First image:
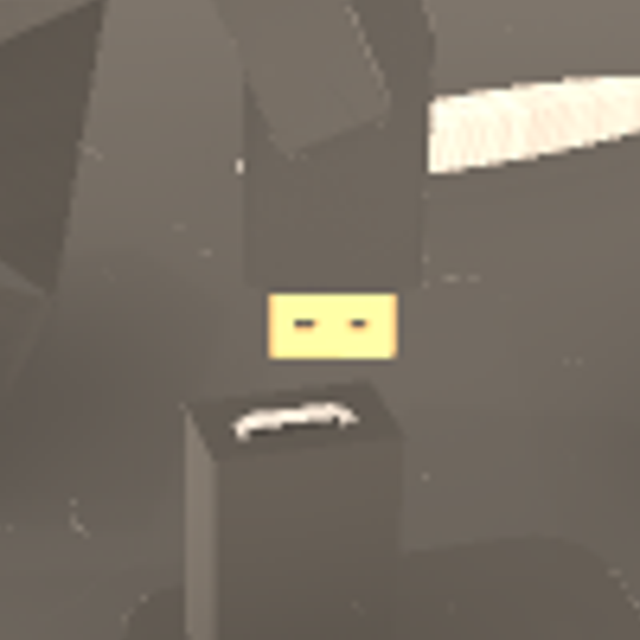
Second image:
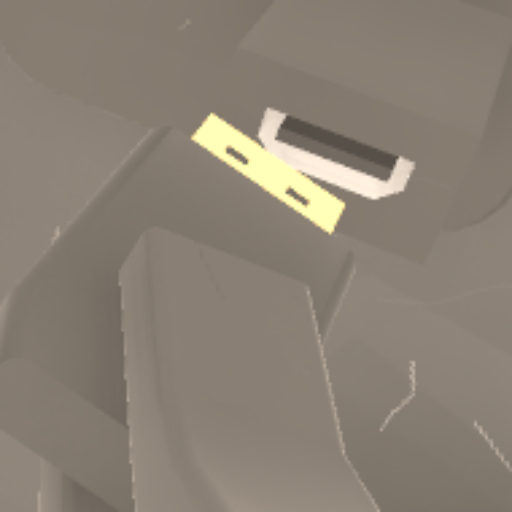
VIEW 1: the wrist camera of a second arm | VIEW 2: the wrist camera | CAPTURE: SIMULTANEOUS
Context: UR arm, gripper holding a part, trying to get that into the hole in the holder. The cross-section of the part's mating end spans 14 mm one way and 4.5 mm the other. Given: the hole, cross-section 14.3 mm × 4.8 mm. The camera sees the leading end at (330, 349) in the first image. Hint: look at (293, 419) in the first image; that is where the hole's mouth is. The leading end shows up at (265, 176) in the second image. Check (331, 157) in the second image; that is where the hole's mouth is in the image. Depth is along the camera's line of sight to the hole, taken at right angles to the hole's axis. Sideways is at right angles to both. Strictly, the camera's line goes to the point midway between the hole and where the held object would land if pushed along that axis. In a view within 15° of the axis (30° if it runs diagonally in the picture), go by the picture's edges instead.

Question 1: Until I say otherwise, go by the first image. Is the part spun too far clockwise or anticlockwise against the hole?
clockwise
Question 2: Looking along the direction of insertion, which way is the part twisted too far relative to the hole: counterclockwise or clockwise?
clockwise
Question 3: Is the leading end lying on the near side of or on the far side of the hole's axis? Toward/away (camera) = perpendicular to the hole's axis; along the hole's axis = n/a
far side
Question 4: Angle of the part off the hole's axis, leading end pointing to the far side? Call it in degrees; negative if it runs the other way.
0
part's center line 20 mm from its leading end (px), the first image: (334, 189)
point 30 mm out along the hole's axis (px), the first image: (297, 183)
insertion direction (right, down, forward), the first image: [-0.04, 0.80, 0.60]
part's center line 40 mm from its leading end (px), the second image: (118, 410)
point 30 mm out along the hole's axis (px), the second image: (252, 304)
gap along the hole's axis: 8.8 mm
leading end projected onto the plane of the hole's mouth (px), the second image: (287, 141)
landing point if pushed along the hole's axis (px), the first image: (328, 415)
